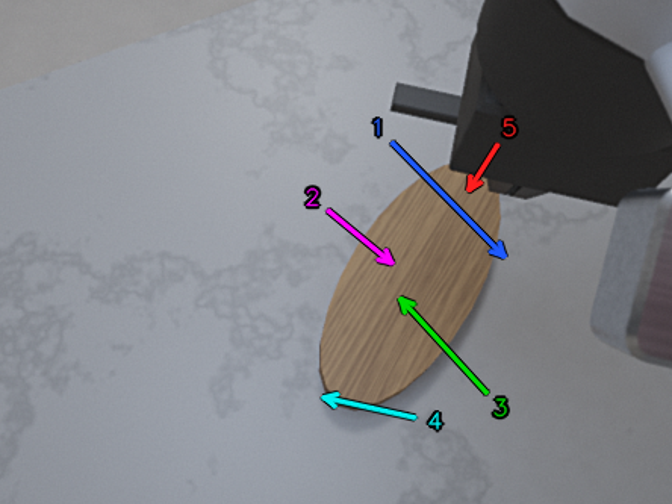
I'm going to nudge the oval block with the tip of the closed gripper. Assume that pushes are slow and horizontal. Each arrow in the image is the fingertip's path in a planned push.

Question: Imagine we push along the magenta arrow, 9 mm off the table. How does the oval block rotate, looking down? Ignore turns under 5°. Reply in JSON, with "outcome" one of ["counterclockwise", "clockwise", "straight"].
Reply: {"outcome": "straight"}
